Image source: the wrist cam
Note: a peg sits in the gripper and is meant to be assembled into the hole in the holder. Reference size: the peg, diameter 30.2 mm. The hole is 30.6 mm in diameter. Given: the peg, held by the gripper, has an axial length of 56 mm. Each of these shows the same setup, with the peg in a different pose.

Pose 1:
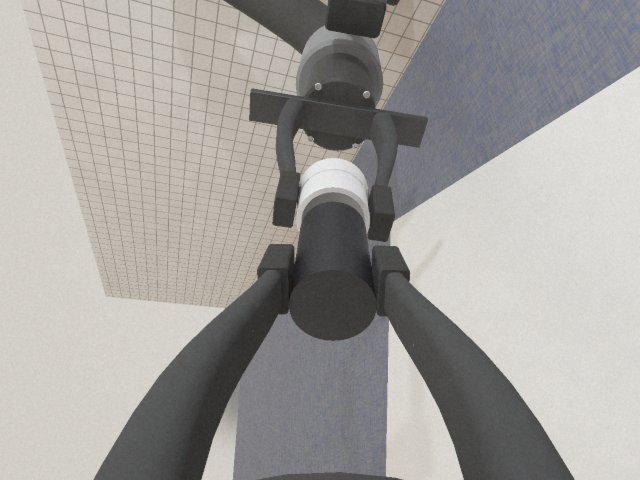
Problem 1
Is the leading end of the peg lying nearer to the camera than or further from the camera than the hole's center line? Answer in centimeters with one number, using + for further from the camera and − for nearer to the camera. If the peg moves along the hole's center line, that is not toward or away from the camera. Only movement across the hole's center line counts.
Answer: 0.0
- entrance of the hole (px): [333, 221]
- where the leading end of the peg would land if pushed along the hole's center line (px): [333, 221]
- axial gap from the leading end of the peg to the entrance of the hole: 1.0 cm

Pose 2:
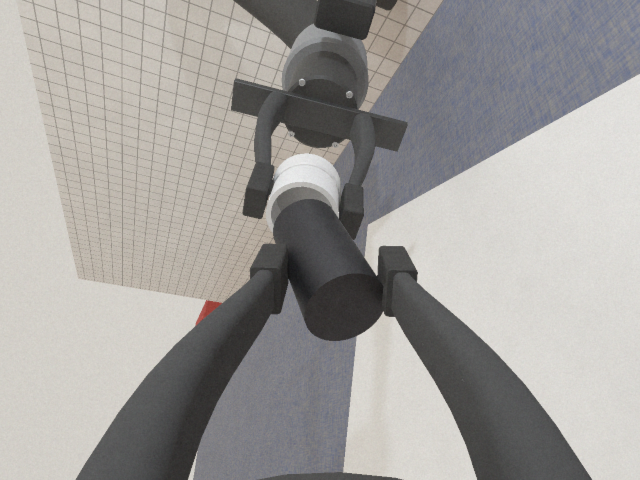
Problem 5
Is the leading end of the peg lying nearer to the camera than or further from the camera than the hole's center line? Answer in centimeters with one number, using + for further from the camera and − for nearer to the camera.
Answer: -0.1
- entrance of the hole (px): [302, 216]
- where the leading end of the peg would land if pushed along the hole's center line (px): [307, 214]
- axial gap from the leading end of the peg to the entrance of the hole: 1.5 cm

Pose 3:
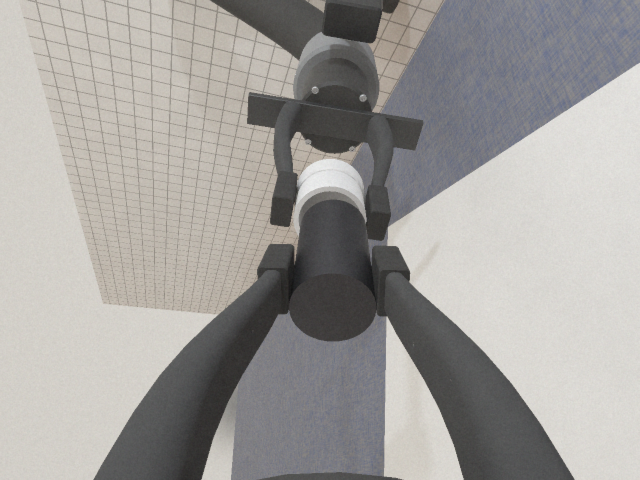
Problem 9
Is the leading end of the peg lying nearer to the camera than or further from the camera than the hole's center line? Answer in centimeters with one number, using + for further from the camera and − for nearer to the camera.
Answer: -0.2
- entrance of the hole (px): [329, 220]
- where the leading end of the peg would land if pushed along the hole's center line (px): [333, 217]
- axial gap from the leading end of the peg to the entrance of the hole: 1.3 cm

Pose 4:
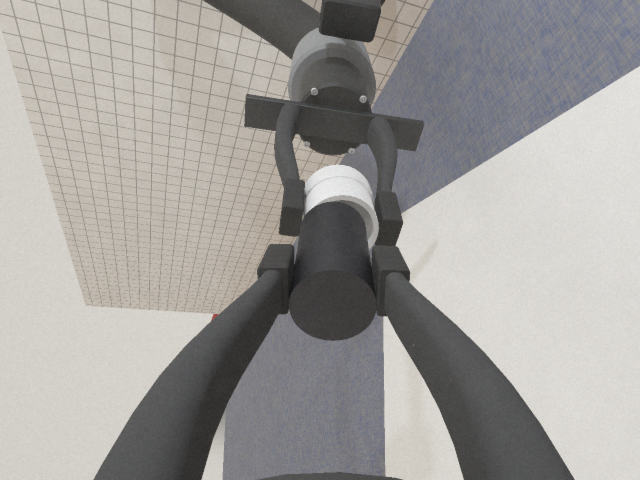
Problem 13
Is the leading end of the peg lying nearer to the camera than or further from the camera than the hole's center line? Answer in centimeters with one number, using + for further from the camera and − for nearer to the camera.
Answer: -0.3
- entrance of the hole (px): [341, 229]
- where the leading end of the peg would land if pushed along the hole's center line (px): [332, 225]
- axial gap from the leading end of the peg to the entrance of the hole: 0.6 cm

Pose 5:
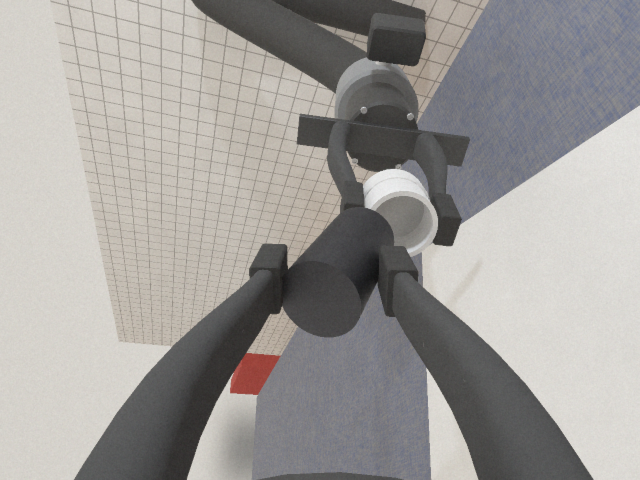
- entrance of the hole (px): [401, 225]
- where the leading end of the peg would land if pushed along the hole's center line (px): [359, 225]
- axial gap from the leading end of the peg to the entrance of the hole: 1.6 cm

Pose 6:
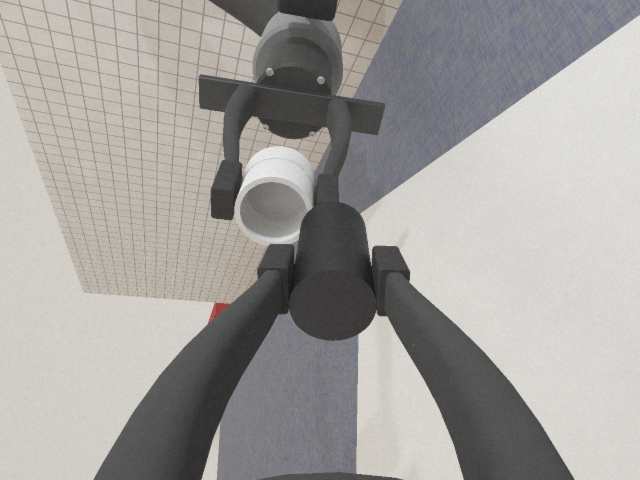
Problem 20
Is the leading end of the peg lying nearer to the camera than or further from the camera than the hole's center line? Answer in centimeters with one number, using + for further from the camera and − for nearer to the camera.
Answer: 0.6
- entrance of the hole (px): [273, 213]
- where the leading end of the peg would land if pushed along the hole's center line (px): [332, 228]
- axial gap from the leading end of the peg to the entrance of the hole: 0.3 cm

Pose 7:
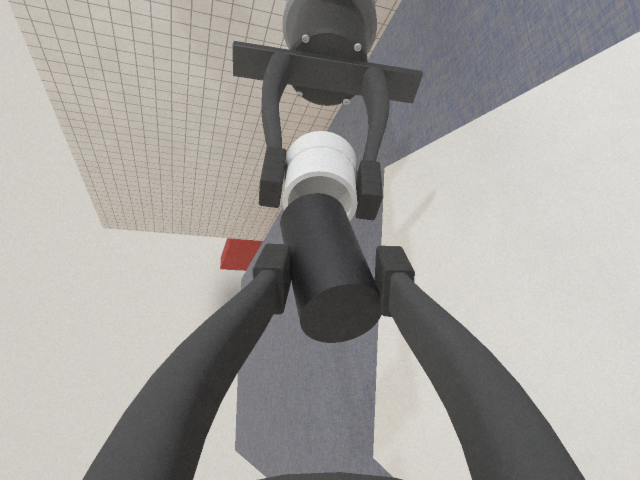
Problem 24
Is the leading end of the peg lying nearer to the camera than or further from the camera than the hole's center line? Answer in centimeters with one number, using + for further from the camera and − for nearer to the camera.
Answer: 0.1
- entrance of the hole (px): [319, 204]
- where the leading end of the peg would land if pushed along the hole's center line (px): [314, 204]
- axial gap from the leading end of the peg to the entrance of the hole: 1.4 cm

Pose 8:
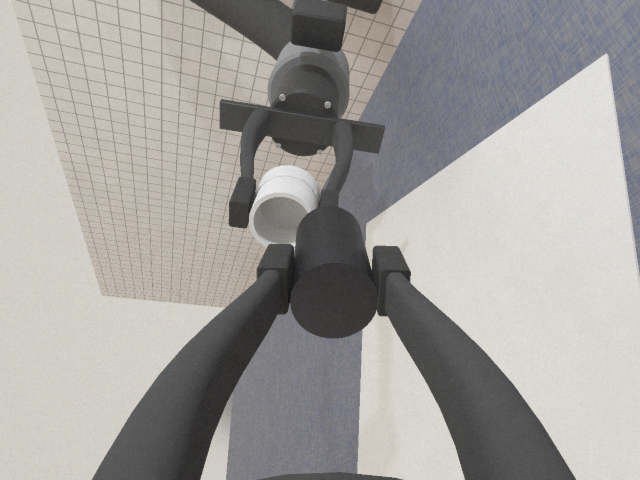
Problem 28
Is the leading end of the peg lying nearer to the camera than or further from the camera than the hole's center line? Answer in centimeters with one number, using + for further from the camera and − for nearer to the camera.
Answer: -1.2
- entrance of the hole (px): [281, 223]
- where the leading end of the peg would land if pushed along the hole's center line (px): [329, 209]
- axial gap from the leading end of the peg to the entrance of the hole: 3.1 cm
